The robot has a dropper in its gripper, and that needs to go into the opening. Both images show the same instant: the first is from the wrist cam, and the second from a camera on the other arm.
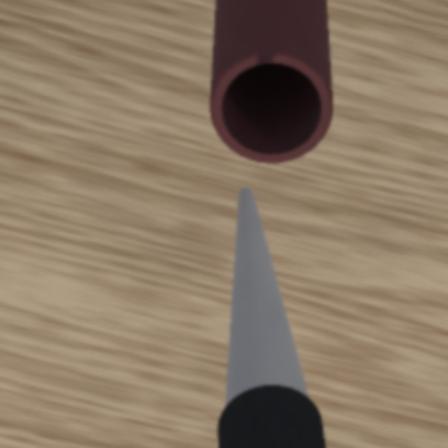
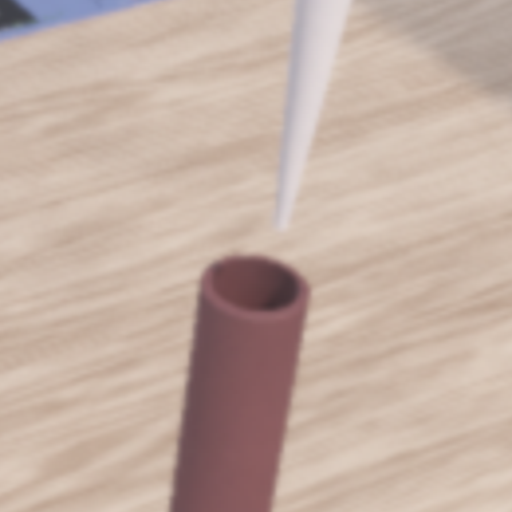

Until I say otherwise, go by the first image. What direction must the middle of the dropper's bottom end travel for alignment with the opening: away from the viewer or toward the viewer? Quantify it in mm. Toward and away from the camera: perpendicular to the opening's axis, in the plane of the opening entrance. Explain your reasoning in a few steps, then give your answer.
The first image: tip at (245, 194), opening at (271, 109)
The second image: tip at (280, 227), opening at (255, 284)
Let g be the gap along the axis, d the offset away from the first image's camera, and s the offset to the right in the first image
s ≈ -3.1 mm
In the first image it looks 10.1 mm out along the axis: 0.44 g + 0.9 d + 0.01 s = 10.1
In the second image it looks 8.2 mm out along the axis: 0.81 g - 0.32 d + 0.49 s = 8.2
Solving: g = 13.8 mm, d = 4.5 mm
Final answer: Toward, 4.5 mm
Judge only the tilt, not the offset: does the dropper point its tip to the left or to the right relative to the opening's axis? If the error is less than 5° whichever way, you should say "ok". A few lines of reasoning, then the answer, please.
Tip at (245, 194)
30 mm back along its center line: (259, 325)
If it were straight, that would be at (243, 328)
The difference has a component of 16.1 px to the right
At about 9.15 px/mm, that's 16.1 / 9.15 = 1.8 mm
Its rear end leans asin(1.8 / 30) = 3° that way, so its tip points to the left
Final answer: ok
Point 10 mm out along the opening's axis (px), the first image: (271, 146)
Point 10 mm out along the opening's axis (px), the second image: (264, 226)
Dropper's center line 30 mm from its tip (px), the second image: (317, 26)
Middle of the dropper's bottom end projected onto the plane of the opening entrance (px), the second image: (266, 308)
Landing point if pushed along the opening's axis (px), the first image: (246, 141)
